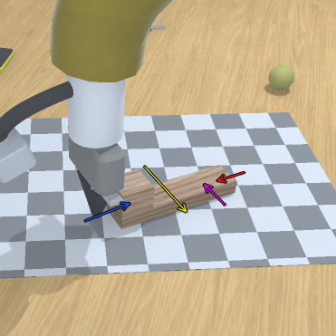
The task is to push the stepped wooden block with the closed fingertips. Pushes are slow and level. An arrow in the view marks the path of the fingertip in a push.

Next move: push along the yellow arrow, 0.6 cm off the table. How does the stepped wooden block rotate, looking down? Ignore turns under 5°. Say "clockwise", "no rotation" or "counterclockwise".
clockwise
